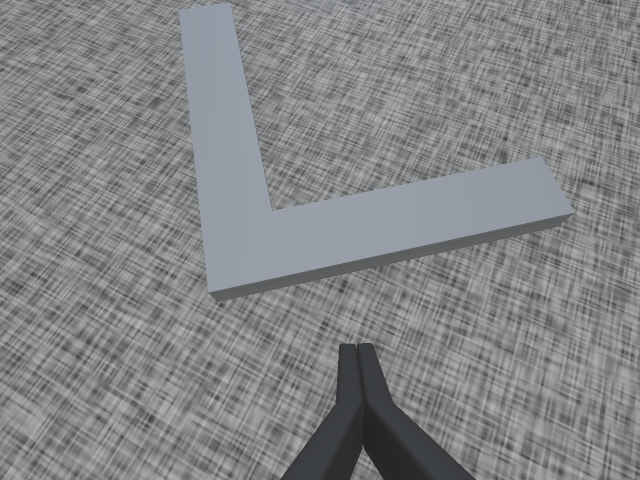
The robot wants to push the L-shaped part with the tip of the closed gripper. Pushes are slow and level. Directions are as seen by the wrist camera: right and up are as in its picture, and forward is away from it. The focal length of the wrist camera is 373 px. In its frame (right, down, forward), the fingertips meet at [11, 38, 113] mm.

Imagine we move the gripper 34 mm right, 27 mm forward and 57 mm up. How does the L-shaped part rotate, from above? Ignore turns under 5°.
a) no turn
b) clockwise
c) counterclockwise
c
